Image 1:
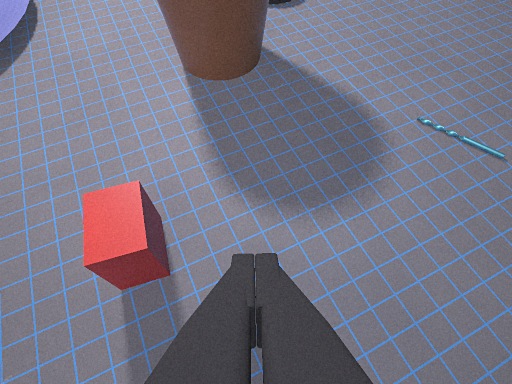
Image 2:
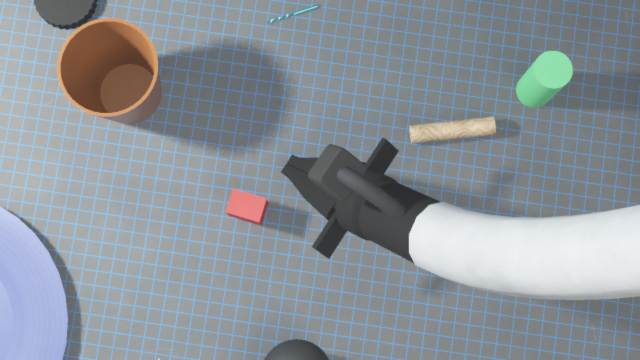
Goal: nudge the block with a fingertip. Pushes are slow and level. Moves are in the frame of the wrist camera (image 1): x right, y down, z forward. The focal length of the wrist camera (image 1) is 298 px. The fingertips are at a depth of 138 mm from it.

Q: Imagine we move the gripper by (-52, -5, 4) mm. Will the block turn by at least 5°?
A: Yes
